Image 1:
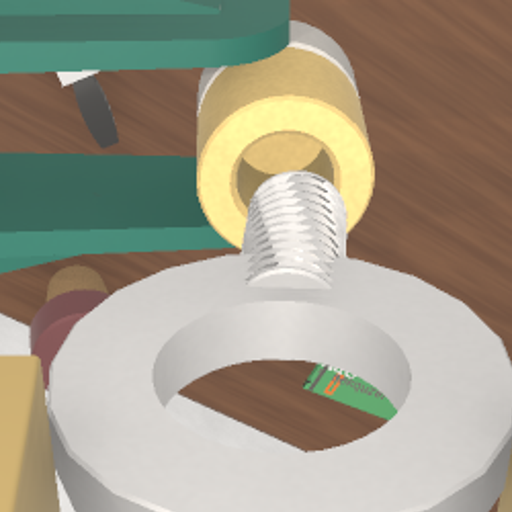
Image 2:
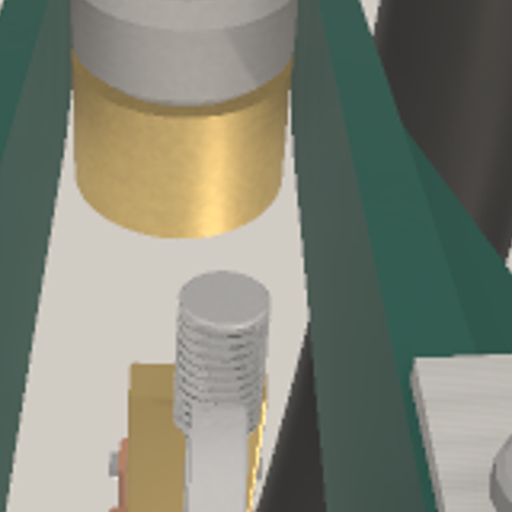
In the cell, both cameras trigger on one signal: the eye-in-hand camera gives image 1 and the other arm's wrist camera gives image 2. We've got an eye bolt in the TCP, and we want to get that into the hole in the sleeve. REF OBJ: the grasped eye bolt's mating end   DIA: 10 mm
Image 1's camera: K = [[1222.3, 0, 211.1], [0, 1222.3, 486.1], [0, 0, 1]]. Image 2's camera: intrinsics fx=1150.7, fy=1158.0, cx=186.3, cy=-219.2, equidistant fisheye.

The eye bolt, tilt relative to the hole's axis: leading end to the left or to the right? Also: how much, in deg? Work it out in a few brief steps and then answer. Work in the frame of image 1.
Leading end at [297, 214]
30 mm back along its center line: [281, 397]
If it were straight, that would be at [317, 396]
The difference has a component of 36.6 px to the left
At about 12.48 px/mm, that's 36.6 / 12.48 = 2.9 mm
Its back end leans asin(2.9 / 30) = 6° that way, so its leading end points to the right
Final answer: right, 6°
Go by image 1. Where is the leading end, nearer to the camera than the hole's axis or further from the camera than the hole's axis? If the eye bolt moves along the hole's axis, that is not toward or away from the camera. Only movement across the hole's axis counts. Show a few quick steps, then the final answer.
Image 1: leading end at [297, 214], hole at [285, 182]
Image 2: leading end at [225, 296], hole at [178, 173]
Let g be the gap along the axis, d the offset away from image 1's camera, and s the offset to the right in image 1
s ≈ 0.8 mm
In image 1 it looks 3.1 mm out along the axis: 0.46 g + 0.89 d - 0.01 s = 3.1
In image 2 it looks 13.1 mm out along the axis: 0.78 g - 0.07 d - 0.62 s = 13.1
Solving: g = 17.0 mm, d = -5.3 mm
Final answer: nearer
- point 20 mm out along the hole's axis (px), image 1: [295, 276]
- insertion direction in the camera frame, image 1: [0.00, -0.66, 0.75]
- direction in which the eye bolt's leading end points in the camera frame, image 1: [0.10, -0.66, 0.75]
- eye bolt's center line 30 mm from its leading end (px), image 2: [211, 482]
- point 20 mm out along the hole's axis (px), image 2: [173, 316]
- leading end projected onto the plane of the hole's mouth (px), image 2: [233, 173]
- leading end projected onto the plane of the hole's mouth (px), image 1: [288, 138]
